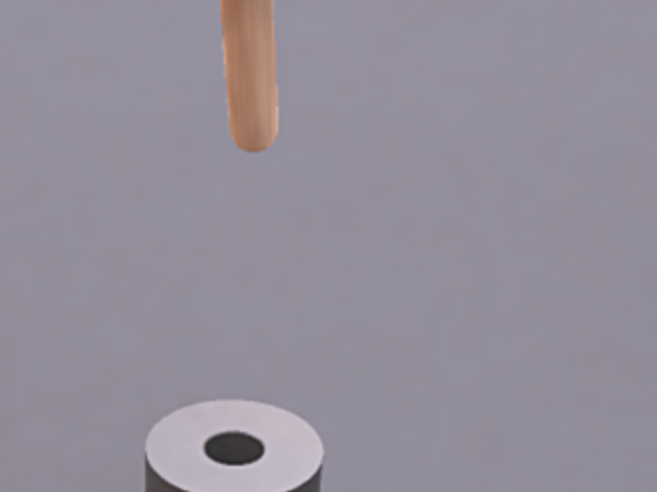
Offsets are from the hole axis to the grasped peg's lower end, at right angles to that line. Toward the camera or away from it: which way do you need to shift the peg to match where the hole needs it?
Toward
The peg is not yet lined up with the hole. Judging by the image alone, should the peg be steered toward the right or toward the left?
Toward the left
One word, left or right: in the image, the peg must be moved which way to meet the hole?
left
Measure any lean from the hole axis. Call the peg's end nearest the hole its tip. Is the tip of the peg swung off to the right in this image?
Yes.
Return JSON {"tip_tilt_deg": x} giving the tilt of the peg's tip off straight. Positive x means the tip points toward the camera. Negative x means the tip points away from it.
{"tip_tilt_deg": -15.8}
